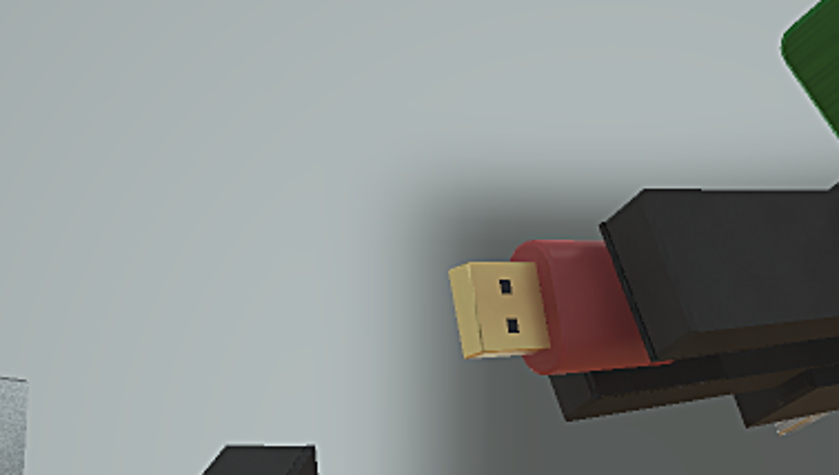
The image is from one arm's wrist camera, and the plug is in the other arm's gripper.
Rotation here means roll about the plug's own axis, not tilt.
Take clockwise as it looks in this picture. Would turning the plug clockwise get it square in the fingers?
No
